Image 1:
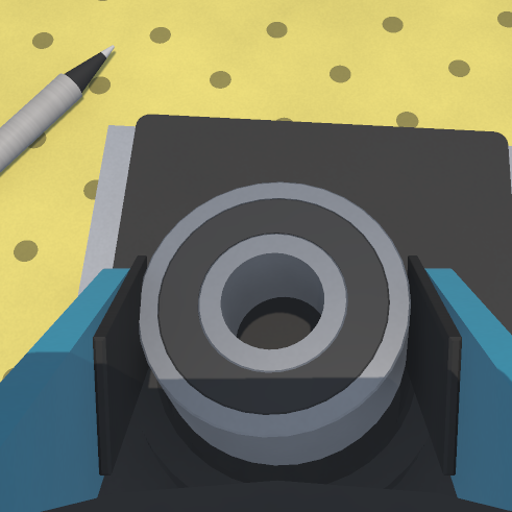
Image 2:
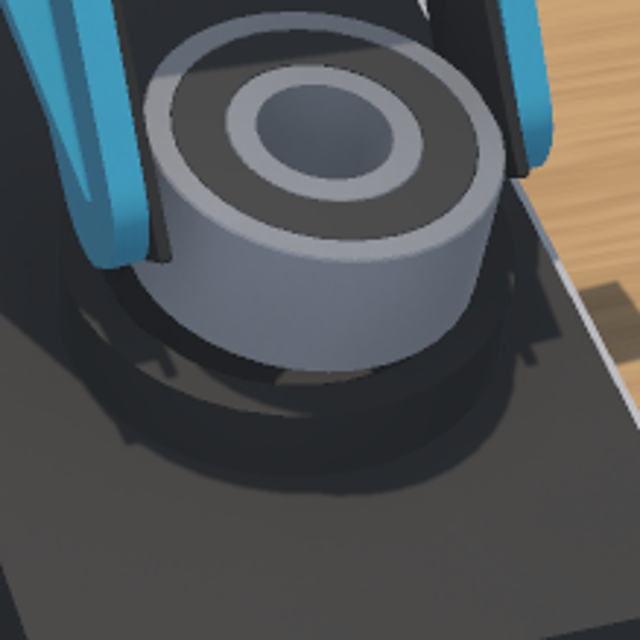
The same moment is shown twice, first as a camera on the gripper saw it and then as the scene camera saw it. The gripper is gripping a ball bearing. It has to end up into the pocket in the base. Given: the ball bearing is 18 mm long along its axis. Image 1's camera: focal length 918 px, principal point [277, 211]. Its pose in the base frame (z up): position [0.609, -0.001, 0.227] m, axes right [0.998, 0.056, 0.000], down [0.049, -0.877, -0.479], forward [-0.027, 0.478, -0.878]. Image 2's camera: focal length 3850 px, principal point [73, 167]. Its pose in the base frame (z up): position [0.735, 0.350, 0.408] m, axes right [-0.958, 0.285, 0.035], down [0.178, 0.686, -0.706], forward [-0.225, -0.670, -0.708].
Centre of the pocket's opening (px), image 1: [286, 355]
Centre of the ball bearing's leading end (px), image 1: [282, 340]
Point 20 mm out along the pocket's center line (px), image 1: [287, 312]
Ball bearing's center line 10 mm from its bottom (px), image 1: [277, 319]
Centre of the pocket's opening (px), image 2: [286, 243]
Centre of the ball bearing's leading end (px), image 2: [300, 241]
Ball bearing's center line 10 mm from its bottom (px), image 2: [313, 181]
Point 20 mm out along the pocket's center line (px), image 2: [299, 125]
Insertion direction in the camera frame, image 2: [-0.04, 0.71, 0.71]
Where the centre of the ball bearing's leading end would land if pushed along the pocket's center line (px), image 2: [298, 254]
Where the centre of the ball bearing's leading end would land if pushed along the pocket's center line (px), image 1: [282, 344]
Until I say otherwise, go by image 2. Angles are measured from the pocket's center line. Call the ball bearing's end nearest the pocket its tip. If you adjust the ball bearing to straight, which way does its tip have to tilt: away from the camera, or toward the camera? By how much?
Away from the camera, 3 degrees
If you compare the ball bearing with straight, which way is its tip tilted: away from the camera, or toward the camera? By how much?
Toward the camera, 3 degrees
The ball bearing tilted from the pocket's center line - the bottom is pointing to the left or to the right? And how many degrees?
5 deg left
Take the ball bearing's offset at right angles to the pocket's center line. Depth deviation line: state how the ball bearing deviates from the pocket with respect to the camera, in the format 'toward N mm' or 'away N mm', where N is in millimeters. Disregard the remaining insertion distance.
toward 1.5 mm
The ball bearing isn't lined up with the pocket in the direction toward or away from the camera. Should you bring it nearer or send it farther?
Farther
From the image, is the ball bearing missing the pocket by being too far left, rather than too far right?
No
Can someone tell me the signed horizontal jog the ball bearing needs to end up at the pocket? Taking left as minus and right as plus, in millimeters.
-1.6 mm
